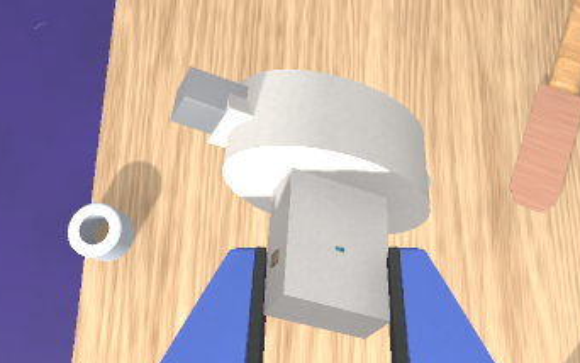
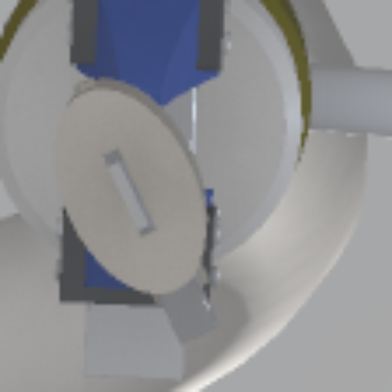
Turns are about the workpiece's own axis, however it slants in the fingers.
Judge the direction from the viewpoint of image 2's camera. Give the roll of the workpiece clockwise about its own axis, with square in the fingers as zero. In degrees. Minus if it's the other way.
-28
